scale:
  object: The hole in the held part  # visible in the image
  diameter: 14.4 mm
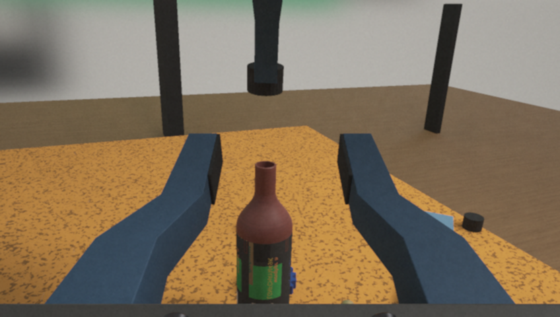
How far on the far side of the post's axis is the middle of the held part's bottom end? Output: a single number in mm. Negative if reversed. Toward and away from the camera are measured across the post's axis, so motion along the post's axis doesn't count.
-2
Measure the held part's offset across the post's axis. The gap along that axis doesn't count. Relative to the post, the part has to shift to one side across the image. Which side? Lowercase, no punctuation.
right
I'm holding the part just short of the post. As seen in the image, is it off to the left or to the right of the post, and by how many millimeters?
To the left, 1 mm
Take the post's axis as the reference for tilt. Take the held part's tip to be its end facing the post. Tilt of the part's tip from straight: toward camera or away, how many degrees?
Away, 7°
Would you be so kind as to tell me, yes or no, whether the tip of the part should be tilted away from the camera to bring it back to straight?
No
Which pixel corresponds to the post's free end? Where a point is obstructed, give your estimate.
(265, 164)
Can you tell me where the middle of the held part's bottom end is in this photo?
(264, 90)
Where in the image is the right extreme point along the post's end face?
(276, 164)
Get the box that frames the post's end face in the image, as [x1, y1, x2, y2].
[254, 160, 276, 168]
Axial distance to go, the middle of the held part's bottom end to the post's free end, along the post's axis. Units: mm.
44 mm
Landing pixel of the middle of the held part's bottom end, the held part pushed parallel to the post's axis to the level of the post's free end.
(263, 165)
